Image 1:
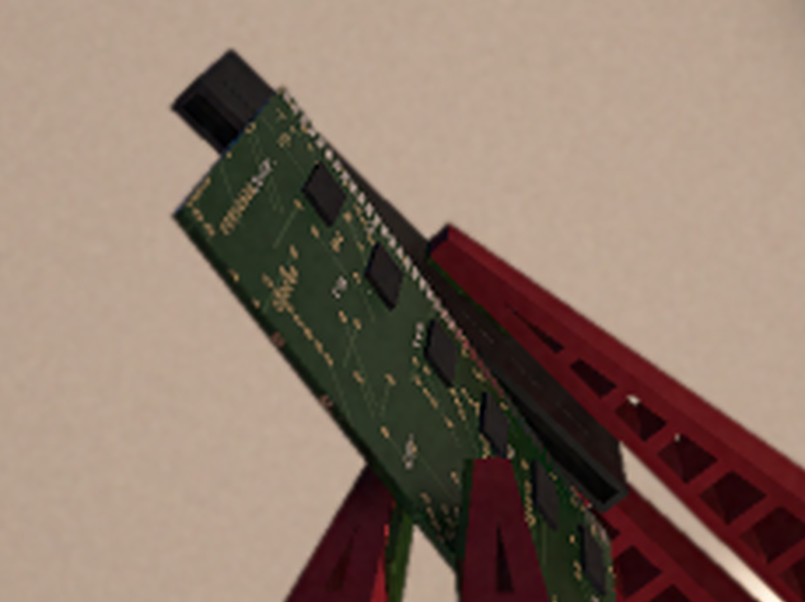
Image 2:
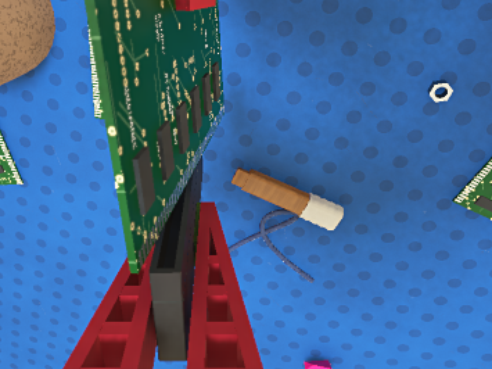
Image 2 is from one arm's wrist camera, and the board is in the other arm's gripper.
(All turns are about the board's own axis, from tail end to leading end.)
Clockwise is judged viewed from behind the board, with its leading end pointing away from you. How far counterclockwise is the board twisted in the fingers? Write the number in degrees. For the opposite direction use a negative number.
31
